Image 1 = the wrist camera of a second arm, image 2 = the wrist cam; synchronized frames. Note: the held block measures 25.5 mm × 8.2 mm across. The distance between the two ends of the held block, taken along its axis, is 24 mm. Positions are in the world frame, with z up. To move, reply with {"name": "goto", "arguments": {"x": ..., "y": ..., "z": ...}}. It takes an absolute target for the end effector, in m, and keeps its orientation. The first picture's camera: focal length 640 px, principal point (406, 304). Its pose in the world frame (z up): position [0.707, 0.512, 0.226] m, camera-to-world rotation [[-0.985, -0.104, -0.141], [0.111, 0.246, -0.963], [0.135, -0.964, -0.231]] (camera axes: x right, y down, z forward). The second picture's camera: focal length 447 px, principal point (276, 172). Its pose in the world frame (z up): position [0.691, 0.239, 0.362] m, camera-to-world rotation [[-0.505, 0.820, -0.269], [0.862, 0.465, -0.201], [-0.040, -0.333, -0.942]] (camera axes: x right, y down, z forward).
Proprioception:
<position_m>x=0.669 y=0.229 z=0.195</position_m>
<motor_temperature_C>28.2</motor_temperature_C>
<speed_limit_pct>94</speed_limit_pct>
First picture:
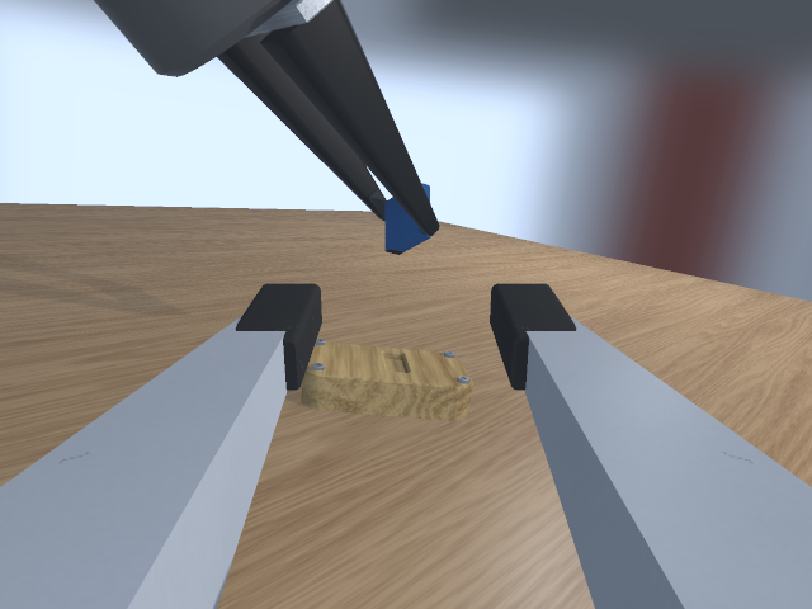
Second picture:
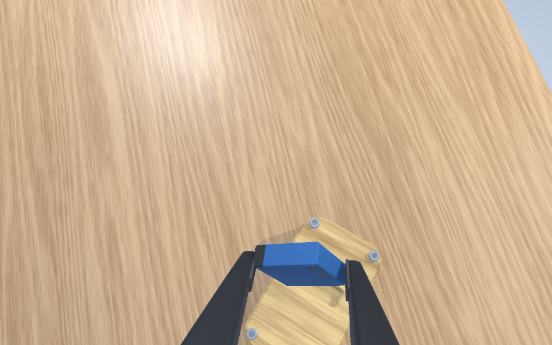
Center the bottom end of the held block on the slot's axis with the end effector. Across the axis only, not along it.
{"name": "goto", "arguments": {"x": 0.667, "y": 0.230, "z": 0.195}}
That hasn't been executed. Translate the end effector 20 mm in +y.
{"name": "goto", "arguments": {"x": 0.669, "y": 0.249, "z": 0.195}}
